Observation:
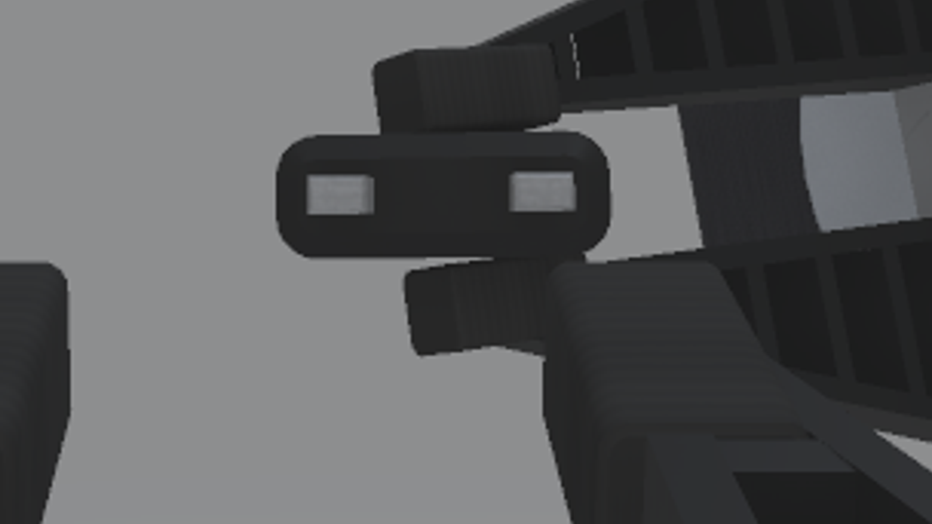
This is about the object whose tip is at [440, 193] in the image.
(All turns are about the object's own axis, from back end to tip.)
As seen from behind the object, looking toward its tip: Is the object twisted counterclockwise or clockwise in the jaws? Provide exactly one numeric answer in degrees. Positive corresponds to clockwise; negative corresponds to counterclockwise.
-7.5

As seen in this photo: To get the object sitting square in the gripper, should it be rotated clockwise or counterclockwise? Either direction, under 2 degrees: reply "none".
Counterclockwise
